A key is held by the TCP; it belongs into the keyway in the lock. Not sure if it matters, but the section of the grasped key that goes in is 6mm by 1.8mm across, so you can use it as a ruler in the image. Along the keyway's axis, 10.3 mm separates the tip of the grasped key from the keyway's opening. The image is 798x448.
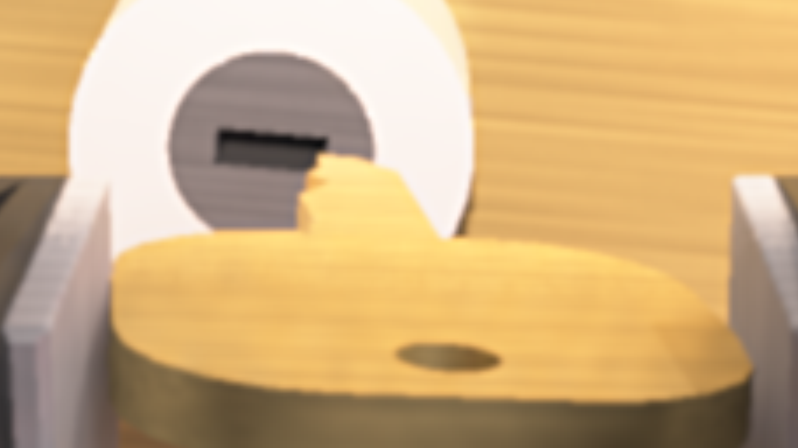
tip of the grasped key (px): (333, 173)
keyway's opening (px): (271, 150)
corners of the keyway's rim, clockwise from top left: (216, 126), (328, 136), (325, 173), (213, 163)
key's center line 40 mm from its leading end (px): (446, 396)
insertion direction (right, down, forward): [0.00, -0.25, 0.97]
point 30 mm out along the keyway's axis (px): (230, 354)
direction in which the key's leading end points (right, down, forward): [-0.14, -0.13, 0.98]
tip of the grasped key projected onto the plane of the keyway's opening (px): (340, 116)

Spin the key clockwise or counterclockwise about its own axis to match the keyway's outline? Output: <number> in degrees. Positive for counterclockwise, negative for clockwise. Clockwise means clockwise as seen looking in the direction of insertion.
-1

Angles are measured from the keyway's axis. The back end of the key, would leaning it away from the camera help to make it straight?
Yes

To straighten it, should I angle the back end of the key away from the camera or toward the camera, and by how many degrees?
Away from the camera, 8 degrees

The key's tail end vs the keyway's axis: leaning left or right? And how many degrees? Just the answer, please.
right, 7°

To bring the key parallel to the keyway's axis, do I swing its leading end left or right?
right

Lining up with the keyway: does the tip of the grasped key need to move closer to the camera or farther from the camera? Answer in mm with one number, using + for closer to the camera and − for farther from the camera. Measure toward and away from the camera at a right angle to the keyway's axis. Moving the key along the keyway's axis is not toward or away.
-3

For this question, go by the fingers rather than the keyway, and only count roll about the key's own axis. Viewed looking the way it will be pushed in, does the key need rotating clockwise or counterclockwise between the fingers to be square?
counterclockwise

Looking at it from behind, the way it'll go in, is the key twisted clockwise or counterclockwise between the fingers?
clockwise
